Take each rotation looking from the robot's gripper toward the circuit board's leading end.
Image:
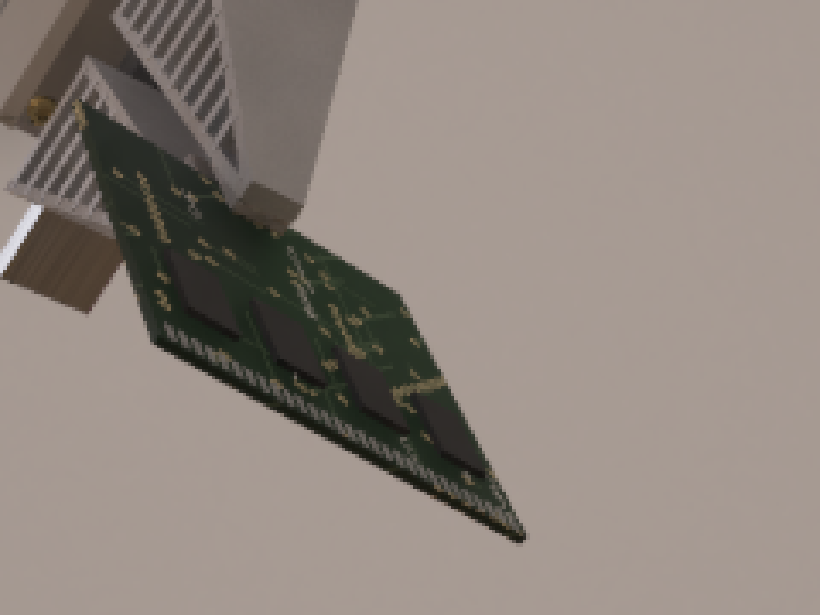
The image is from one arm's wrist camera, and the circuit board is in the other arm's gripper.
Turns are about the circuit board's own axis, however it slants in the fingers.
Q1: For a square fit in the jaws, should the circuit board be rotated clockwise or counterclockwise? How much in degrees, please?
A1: clockwise, 6 degrees
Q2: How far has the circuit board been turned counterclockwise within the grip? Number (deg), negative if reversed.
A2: 6
